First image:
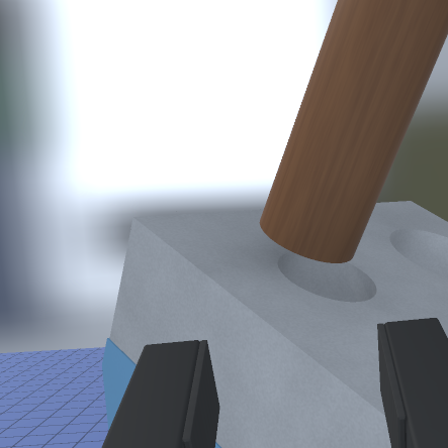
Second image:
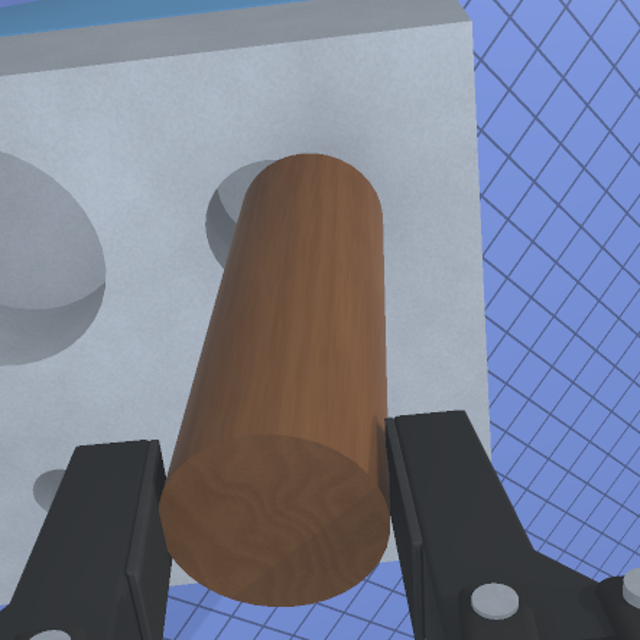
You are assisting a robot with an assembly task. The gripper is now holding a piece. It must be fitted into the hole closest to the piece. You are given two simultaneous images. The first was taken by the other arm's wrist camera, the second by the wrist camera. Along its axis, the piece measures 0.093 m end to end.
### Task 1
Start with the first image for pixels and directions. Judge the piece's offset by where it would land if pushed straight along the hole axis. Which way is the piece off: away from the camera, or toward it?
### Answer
away
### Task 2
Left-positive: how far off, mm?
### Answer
9 mm
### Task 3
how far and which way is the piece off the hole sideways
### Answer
9 mm left
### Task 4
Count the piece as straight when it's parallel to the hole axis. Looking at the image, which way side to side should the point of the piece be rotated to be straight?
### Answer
Right
